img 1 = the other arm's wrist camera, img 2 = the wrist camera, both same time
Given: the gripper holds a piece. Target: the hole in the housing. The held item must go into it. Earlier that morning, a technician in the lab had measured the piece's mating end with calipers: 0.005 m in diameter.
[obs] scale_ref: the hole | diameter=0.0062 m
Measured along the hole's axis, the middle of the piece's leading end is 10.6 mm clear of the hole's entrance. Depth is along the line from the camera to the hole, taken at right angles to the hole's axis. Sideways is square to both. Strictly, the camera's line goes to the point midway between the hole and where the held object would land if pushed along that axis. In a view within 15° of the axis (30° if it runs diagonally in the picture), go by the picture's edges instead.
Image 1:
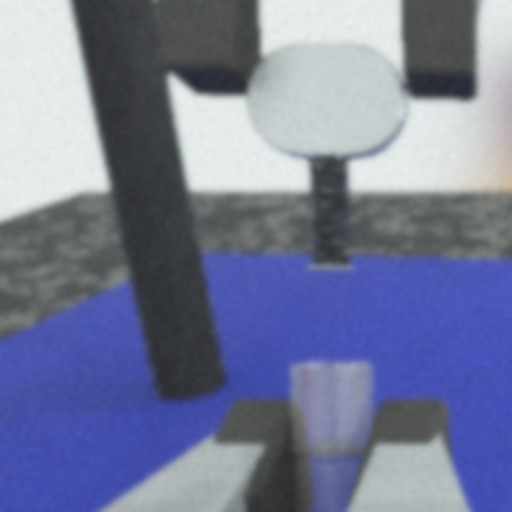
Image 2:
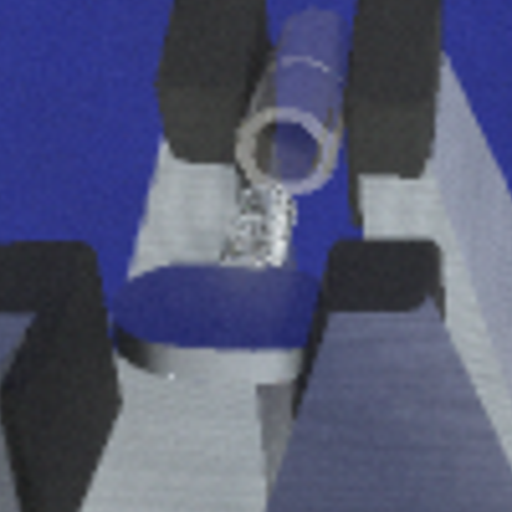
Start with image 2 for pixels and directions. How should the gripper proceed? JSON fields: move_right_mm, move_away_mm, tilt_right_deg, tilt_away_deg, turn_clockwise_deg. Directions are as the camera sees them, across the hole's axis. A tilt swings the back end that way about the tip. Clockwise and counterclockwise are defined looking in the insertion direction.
{"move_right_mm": 0.0, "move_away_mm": 0.0, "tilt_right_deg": 0, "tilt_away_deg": 0, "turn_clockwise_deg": 0}
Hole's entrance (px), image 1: [332, 364]
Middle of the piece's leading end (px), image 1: [331, 269]
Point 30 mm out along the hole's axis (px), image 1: [327, 92]
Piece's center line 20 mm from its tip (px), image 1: [327, 86]
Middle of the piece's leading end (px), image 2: [267, 207]
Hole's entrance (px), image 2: [286, 151]
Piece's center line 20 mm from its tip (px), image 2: [226, 334]
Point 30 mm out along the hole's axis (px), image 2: [227, 330]
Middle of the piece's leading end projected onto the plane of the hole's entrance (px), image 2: [286, 151]
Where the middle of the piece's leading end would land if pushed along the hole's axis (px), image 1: [332, 364]

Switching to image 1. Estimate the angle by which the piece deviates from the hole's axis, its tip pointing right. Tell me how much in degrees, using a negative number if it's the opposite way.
0.0

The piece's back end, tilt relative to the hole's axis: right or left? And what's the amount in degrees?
0.0°
